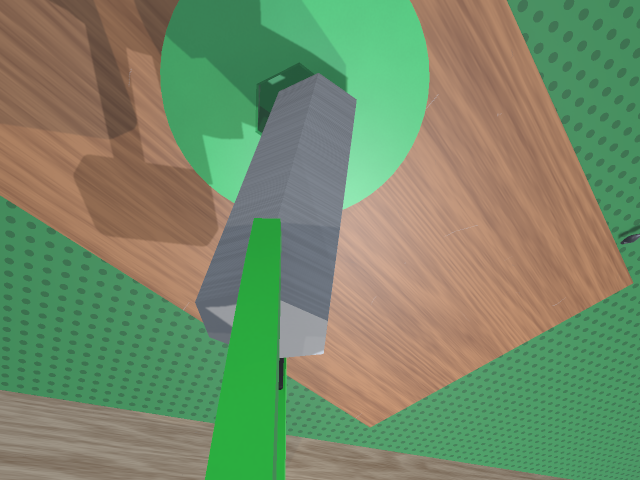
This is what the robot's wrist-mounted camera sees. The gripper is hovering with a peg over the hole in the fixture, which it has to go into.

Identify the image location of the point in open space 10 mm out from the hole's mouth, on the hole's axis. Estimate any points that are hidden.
(296, 118)

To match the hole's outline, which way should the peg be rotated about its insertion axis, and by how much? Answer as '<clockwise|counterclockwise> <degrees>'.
clockwise 4.1

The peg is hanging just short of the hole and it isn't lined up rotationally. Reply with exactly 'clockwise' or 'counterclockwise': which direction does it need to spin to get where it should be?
clockwise

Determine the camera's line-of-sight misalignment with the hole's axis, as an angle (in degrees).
14.1

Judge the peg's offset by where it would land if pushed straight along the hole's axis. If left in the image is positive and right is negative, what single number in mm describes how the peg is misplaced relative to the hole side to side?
-9 mm

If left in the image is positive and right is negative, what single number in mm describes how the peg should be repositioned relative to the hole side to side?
+9 mm

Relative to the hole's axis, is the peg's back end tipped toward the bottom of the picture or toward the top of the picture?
down

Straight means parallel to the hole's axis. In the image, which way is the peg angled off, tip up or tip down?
Tip up

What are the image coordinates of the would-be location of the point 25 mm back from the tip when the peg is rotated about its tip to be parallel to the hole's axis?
(323, 133)

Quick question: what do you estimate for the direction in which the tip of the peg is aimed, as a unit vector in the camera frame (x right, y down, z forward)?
[0.14, -0.76, 0.63]

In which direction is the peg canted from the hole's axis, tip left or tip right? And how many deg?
13.3° right

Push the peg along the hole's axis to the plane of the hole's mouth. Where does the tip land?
(315, 112)

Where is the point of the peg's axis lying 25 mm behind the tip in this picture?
(308, 150)

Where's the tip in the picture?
(316, 116)

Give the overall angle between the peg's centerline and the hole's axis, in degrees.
21.3

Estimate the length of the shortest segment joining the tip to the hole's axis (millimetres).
9
